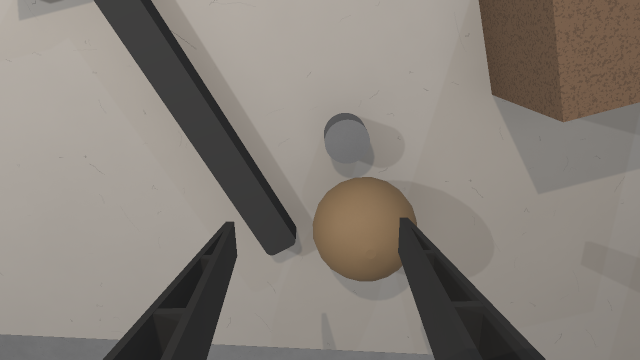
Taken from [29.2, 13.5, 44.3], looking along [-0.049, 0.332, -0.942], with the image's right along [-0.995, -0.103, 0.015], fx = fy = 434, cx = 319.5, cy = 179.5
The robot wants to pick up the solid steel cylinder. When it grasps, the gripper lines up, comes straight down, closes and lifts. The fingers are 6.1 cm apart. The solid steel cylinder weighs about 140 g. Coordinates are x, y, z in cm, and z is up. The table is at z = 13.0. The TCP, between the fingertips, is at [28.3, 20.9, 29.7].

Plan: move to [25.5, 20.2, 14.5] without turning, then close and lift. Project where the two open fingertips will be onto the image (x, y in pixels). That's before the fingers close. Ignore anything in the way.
[312, 132] and [399, 131]

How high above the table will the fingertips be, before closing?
1.5 cm

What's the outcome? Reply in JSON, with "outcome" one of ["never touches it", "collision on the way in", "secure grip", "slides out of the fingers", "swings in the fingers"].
{"outcome": "secure grip"}

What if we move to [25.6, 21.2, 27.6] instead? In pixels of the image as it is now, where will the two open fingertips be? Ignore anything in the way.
[307, 227] and [450, 224]

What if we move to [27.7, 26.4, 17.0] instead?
[271, 225] and [359, 223]
